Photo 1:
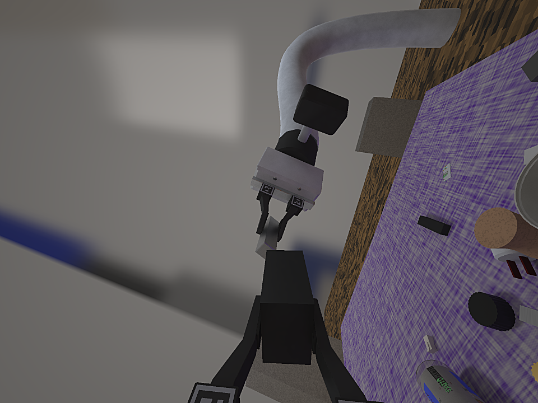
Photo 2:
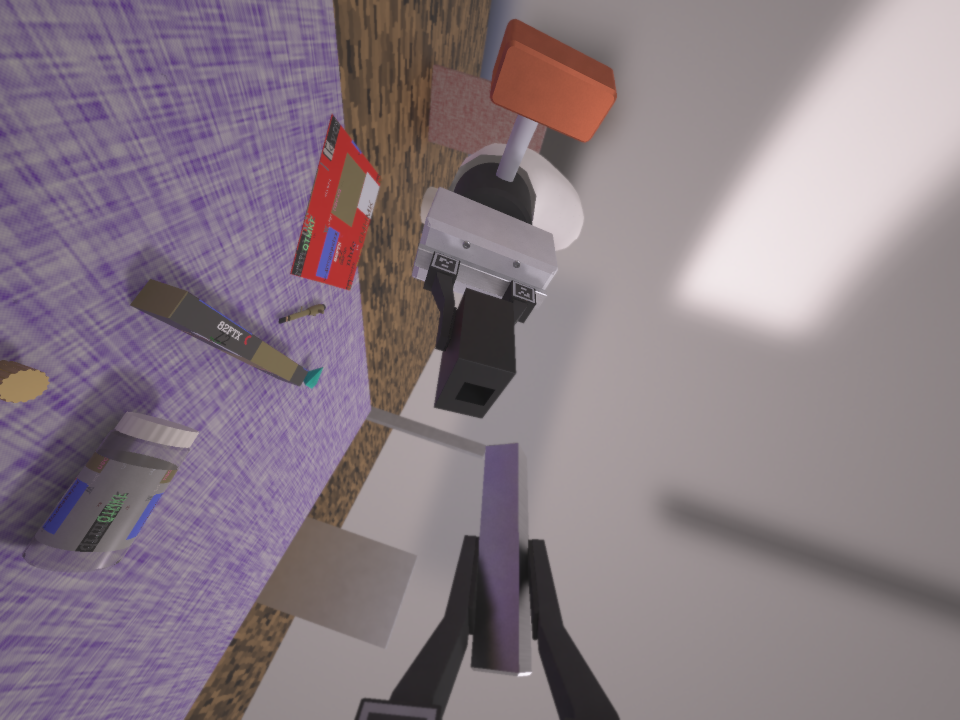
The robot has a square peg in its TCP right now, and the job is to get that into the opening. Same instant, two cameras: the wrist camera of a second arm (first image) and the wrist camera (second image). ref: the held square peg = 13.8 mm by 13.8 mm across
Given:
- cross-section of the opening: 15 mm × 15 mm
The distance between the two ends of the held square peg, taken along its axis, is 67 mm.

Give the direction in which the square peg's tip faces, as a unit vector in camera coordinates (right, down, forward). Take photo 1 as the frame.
[-0.09, 0.28, -0.95]
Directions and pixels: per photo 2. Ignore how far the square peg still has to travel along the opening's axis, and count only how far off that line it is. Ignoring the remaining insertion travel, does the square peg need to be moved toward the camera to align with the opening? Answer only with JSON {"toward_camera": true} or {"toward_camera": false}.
{"toward_camera": true}
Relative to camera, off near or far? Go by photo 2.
Far
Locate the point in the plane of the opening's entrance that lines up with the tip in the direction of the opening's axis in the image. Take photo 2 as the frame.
[506, 397]
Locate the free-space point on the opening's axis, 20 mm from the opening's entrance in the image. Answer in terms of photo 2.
[472, 433]
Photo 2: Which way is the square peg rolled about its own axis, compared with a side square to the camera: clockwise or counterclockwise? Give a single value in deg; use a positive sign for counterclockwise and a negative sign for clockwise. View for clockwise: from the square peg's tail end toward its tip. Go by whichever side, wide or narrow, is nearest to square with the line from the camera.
17
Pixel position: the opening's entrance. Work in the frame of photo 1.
[281, 275]
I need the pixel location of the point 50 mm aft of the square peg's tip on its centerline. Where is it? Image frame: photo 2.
[503, 597]
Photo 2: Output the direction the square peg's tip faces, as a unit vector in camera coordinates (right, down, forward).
[0.07, -0.75, 0.66]
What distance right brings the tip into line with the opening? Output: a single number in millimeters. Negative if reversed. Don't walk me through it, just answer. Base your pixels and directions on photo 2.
-14.8
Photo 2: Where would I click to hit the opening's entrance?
[474, 394]
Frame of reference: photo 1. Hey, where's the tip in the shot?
[265, 251]
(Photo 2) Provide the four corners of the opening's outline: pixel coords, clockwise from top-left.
[464, 381], [495, 389], [483, 406], [454, 399]
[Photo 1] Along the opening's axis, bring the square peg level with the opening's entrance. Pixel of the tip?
[262, 270]
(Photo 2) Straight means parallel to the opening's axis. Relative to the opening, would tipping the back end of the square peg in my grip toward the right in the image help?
Yes
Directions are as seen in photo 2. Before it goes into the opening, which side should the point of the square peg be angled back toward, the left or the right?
It should be angled back toward the left.
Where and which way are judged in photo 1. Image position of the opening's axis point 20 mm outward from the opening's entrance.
[281, 259]
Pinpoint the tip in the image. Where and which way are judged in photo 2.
[506, 450]
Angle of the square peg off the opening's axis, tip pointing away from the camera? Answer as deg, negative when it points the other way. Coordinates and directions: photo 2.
1
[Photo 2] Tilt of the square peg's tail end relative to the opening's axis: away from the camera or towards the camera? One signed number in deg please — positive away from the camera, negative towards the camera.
-1
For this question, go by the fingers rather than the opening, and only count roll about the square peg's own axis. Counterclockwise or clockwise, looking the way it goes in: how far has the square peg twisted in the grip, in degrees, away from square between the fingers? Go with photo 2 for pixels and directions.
counterclockwise, 17 degrees
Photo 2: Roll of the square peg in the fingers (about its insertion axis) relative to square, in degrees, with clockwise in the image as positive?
-17°
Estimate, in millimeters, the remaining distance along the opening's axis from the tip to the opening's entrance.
26.8 mm
